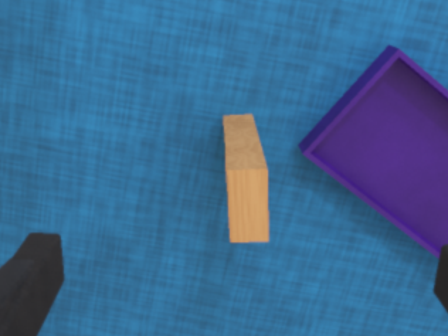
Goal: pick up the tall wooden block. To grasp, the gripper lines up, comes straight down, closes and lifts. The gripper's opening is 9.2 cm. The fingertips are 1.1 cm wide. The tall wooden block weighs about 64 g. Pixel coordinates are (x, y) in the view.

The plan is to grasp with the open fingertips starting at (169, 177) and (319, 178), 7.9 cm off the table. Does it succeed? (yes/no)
yes
